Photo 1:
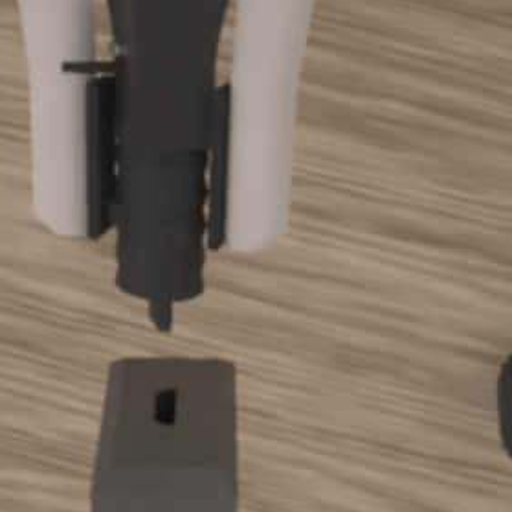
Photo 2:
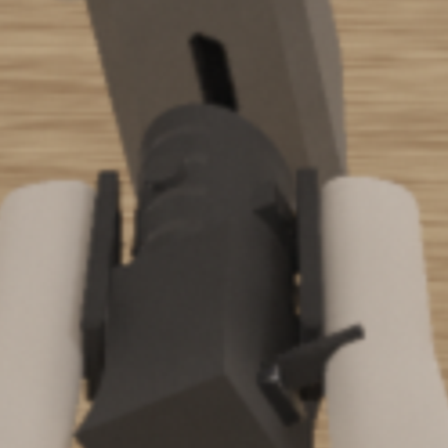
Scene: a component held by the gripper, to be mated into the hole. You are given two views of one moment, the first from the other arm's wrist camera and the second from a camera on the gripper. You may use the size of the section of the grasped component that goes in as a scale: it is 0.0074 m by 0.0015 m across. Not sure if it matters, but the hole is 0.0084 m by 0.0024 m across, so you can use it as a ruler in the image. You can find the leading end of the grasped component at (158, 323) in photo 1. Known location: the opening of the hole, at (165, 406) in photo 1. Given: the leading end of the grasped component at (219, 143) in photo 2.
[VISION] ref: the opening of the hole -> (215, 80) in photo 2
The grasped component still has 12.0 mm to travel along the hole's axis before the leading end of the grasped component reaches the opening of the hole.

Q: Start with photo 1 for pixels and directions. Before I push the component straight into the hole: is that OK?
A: Not yet. Tilt the component's rear end 11° towards the camera, pivoting on its tip. Roll it 16° clockwise, as seen from its rear end. Move the component 0.6 mm right and 0.6 mm towards the camera. Then slide it straight in.
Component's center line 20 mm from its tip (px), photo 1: (161, 157)
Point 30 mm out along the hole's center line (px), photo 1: (161, 185)
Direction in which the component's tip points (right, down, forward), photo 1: [-0.04, 0.90, 0.44]
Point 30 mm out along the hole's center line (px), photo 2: (199, 243)
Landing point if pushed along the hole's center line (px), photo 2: (224, 84)
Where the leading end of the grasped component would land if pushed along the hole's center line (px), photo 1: (160, 404)
